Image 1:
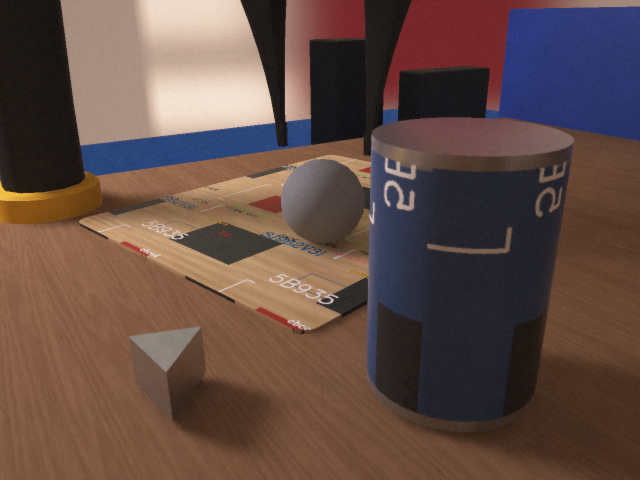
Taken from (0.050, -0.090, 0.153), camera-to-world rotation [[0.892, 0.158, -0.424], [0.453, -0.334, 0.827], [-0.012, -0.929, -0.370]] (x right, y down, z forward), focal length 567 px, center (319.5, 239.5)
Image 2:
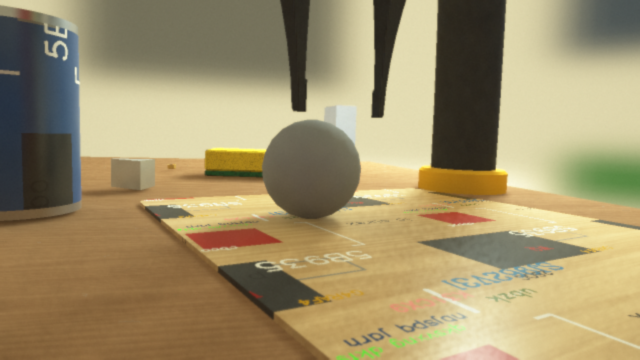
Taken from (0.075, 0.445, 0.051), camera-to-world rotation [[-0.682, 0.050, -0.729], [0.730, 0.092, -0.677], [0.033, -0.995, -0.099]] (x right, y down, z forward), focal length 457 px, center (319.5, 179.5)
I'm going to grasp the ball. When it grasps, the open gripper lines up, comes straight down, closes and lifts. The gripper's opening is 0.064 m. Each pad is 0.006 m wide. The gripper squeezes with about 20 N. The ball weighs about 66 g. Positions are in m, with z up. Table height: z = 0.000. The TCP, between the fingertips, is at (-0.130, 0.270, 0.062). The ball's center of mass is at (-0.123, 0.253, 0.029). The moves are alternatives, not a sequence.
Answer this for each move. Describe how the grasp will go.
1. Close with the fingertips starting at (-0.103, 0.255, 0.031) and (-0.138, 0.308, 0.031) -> A finger hits the ball on the way in.
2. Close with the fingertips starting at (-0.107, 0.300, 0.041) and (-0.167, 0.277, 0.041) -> The fingers miss it, and close on air.
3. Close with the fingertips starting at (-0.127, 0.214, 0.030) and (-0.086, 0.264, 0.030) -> It slips out as the fingers close.
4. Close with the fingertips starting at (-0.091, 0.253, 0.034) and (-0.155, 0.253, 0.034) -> It's held firmly, and lifts cleanly.
